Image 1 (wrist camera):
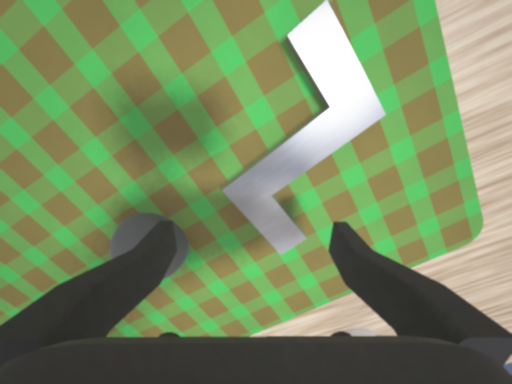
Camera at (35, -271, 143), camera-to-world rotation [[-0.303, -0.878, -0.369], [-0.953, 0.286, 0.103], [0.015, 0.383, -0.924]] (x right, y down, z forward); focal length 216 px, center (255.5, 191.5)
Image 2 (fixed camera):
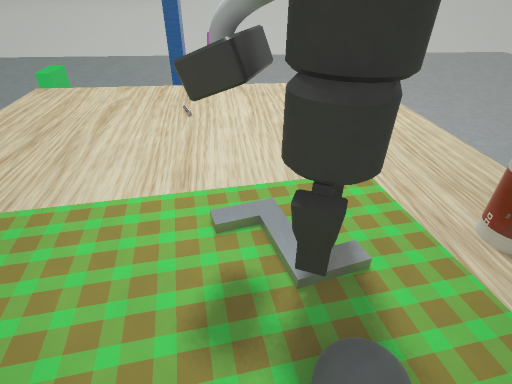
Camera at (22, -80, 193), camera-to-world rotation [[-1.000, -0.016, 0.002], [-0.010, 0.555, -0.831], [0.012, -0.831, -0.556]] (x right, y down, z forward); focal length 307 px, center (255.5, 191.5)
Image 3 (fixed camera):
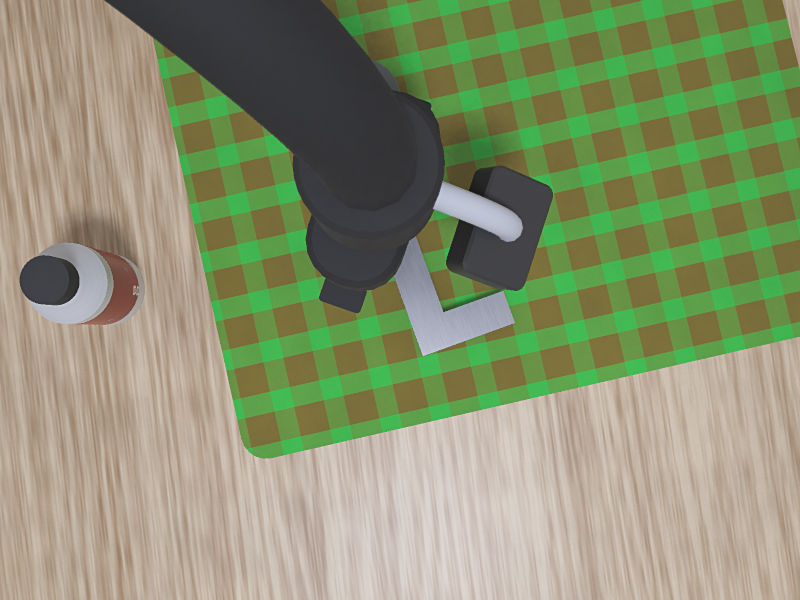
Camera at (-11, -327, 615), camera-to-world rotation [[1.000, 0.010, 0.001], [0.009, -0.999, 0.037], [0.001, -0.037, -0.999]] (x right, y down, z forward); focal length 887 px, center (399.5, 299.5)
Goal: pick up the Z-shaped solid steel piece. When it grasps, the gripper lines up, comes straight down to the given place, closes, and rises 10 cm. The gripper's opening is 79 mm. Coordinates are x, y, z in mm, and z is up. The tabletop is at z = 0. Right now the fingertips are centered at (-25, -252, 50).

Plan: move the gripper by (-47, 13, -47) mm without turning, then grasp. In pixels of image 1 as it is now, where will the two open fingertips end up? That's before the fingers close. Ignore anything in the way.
(205, 254) and (304, 254)

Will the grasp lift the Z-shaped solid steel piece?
No
